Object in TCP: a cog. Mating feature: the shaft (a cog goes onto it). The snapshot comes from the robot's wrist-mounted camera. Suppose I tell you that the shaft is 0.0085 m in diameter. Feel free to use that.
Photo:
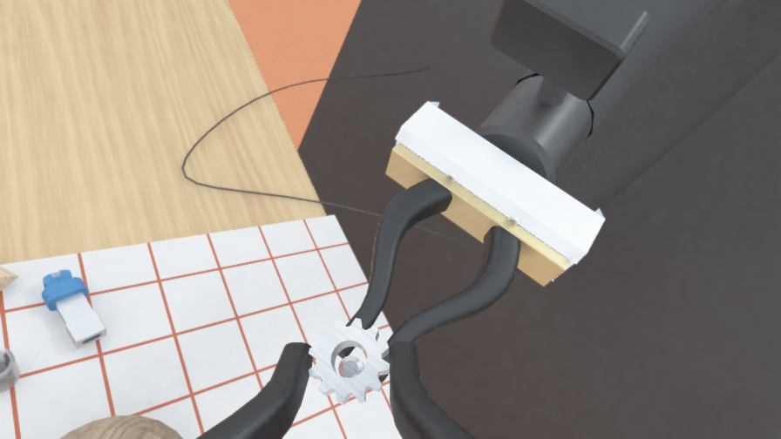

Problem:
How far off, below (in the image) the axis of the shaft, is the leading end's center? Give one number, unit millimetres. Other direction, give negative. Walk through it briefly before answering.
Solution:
Leading end at (351, 363), shaft at (350, 368)
Gap along the axis ≈ 23.1 mm
Pushed straight on, it lands at (354, 366)
Its miss has a component of 1.6 px toward the top of the picture
Scale that way ≈ 3.07 px/mm
Offset = 1.6 / 3.07 = 0.5 mm
=> -0.5
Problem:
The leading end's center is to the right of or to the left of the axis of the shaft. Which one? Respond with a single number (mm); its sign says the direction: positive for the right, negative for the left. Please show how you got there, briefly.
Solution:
Leading end at (351, 363), shaft at (350, 368)
Gap along the axis ≈ 23.1 mm
Pushed straight on, it lands at (354, 366)
Its miss has a component of 3.7 px to the right
Scale that way ≈ 2.93 px/mm
Offset = 3.7 / 2.93 = 1.3 mm
=> 1.3
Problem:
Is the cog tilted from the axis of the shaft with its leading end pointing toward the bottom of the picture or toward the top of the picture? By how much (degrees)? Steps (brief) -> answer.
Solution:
Leading end at (351, 363)
10 mm back along its center line: (349, 358)
If it were straight, that would be at (350, 362)
The difference has a component of 3.4 px toward the top of the picture
At about 3.82 px/mm, that's 3.4 / 3.82 = 0.9 mm
Its tail end leans asin(0.9 / 10) = 5° that way, so its leading end points toward the bottom of the picture
=> Down, 5°
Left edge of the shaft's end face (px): (342, 368)
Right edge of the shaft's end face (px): (358, 368)
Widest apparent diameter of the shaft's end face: 16 px
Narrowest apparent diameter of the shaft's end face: 15 px
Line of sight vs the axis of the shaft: 3°
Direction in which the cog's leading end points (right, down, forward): [-0.01, 0.42, 0.91]
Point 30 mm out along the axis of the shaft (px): (346, 364)
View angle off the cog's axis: 9°
